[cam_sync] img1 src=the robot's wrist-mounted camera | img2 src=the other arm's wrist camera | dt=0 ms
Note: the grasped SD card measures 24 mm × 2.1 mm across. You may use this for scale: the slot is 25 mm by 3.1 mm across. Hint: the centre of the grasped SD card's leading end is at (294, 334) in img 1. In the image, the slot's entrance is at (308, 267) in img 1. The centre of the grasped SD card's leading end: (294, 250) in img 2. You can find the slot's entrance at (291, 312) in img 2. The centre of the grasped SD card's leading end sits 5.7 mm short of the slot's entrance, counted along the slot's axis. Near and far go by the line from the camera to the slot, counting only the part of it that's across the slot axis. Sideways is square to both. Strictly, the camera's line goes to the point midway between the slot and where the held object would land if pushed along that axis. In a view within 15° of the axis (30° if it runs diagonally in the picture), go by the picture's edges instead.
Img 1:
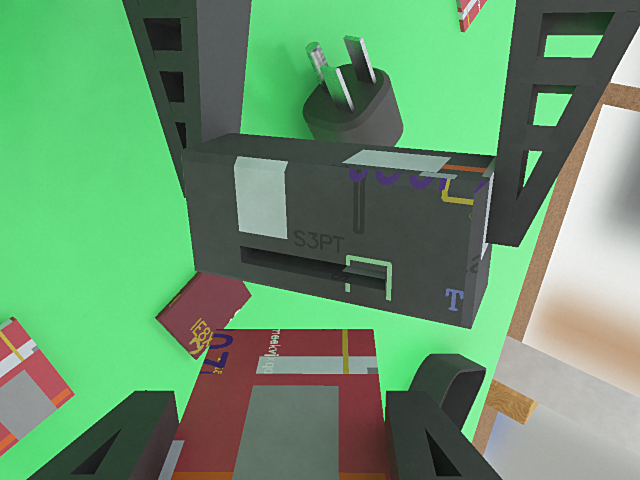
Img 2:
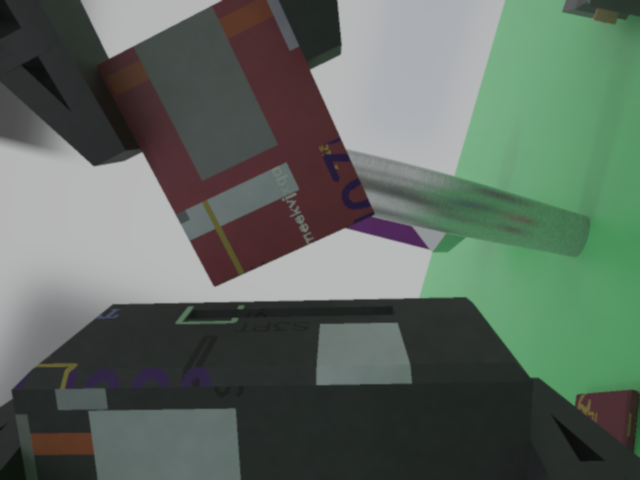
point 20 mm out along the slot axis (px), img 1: (237, 331)
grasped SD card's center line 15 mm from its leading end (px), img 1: (286, 399)
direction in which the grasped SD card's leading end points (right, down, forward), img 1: [0.02, -0.40, 0.92]
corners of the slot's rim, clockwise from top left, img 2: (193, 310), (392, 306), (395, 314), (186, 318)
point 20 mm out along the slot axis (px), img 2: (284, 145)
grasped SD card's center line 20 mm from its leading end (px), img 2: (226, 112)
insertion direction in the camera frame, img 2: [0.03, 0.98, 0.22]
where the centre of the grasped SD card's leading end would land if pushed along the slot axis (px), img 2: (295, 290)
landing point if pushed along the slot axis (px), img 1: (311, 316)

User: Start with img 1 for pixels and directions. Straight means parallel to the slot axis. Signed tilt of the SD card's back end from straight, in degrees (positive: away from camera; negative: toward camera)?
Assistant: -15°

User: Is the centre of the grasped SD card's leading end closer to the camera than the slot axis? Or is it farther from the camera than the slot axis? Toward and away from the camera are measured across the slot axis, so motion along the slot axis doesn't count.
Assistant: farther

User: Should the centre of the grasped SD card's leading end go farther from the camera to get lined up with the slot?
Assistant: no

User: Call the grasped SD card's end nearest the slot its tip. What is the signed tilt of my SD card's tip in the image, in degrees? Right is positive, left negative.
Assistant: -18°

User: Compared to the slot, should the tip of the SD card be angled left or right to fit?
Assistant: Right.

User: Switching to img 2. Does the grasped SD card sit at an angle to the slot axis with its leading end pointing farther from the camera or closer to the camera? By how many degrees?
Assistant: 2° closer
